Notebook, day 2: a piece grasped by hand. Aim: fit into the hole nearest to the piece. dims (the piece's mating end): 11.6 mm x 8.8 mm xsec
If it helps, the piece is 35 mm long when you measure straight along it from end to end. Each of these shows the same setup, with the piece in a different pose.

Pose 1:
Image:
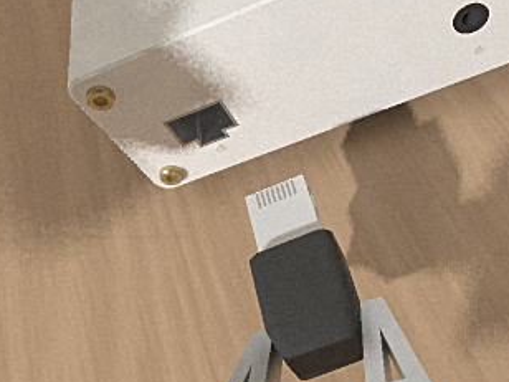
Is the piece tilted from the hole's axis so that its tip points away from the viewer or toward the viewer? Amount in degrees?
2° away

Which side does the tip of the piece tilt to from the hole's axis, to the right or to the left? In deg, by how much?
5° left
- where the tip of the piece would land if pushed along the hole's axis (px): (263, 99)

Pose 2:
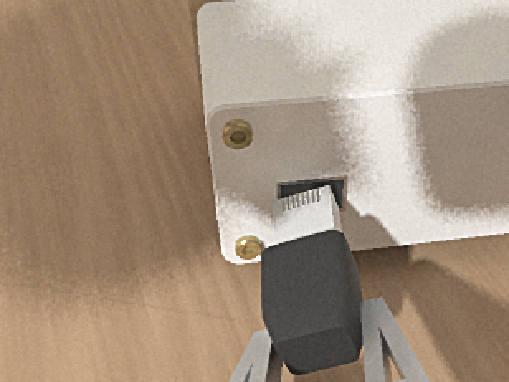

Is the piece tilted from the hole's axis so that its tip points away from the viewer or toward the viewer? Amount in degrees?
2° toward

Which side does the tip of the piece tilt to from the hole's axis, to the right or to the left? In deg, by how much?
6° right
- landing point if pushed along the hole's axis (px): (304, 199)

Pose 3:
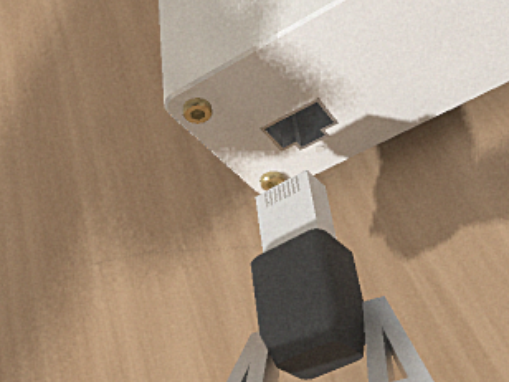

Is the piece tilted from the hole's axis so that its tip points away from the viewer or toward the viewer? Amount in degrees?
0°

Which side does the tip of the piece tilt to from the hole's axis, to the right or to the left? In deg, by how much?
0°
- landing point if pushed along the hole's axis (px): (278, 124)

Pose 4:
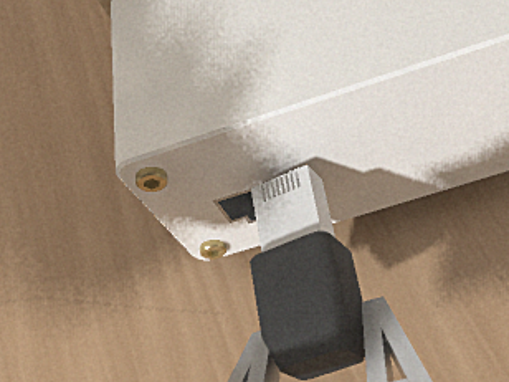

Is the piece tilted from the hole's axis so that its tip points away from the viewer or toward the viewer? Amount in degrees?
4° toward

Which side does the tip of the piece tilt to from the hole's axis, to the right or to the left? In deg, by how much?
1° left
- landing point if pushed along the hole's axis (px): (285, 174)

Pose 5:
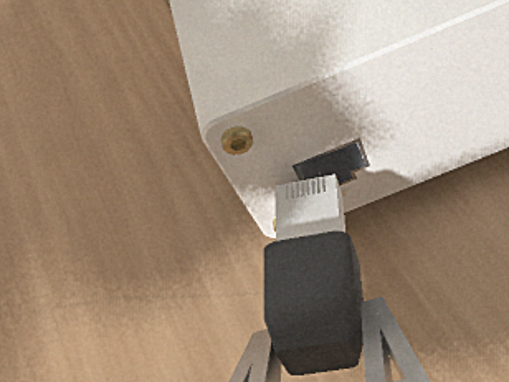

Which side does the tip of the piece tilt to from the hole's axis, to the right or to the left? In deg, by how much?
12° right
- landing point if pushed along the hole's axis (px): (304, 175)
